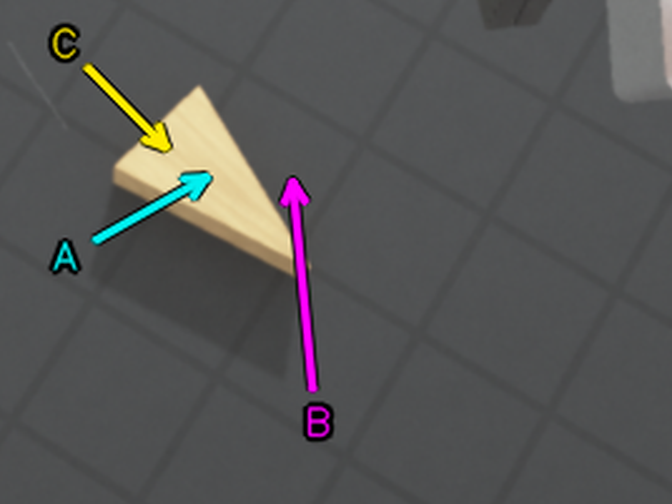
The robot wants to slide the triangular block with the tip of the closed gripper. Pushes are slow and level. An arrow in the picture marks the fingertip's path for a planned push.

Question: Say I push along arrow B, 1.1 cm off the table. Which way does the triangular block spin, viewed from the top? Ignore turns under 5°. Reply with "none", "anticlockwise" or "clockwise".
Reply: anticlockwise
